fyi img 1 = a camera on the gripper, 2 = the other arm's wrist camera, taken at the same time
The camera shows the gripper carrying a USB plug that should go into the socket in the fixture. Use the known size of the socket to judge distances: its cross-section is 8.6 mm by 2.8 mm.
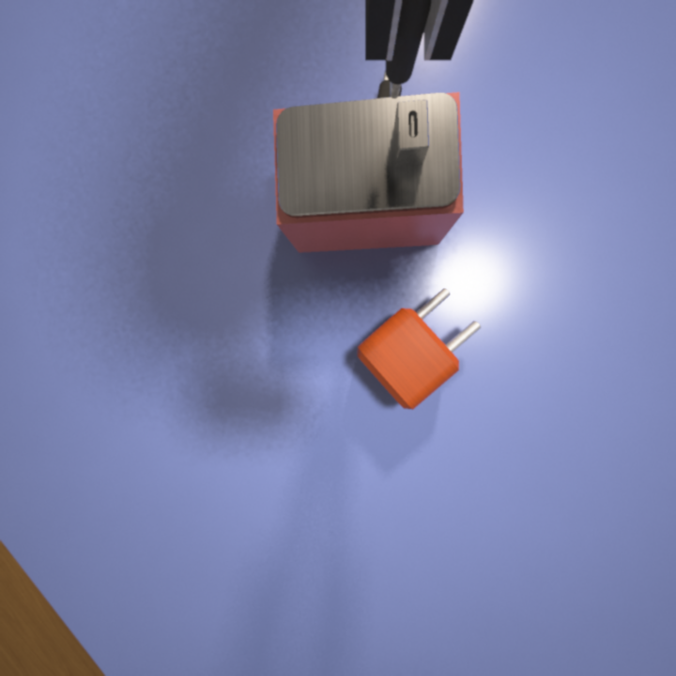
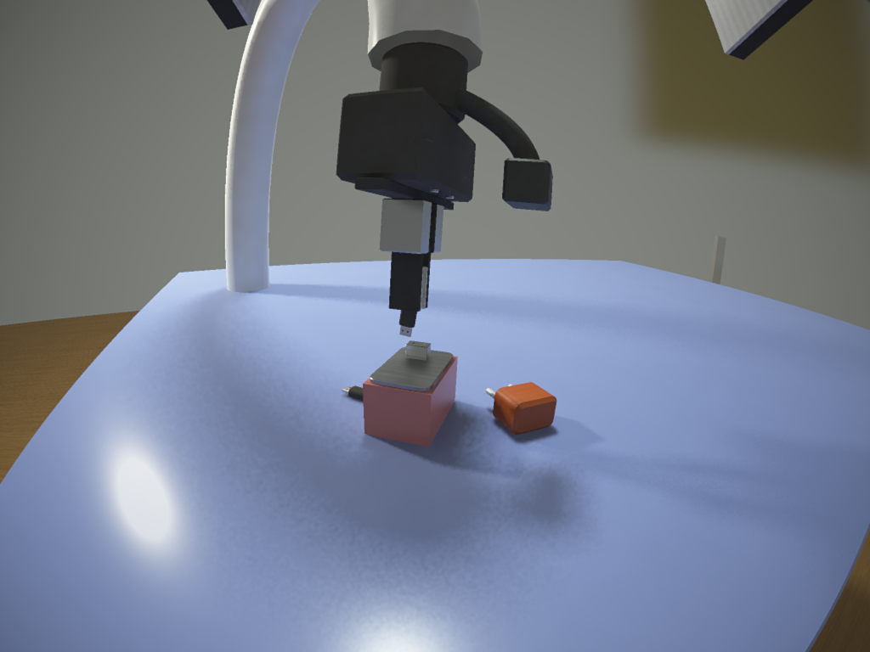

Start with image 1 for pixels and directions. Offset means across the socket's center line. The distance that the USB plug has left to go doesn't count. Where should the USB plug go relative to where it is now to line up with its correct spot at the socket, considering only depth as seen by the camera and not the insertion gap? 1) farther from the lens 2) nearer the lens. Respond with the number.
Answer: 2

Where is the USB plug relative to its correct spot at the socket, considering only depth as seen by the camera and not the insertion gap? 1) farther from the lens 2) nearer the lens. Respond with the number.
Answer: 1

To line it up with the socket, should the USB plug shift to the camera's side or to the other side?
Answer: the camera's side

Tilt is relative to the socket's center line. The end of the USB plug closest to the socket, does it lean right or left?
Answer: It leans left.

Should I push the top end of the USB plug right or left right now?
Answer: Left

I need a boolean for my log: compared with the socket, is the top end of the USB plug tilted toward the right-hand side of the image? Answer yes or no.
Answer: yes

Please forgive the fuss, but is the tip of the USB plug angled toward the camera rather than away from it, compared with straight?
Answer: No

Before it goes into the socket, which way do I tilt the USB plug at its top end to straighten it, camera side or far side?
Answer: Far side

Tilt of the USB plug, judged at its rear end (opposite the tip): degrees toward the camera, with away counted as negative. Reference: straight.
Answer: 6.0°

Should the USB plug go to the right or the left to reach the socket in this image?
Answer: The right

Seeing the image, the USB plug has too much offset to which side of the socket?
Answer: The left
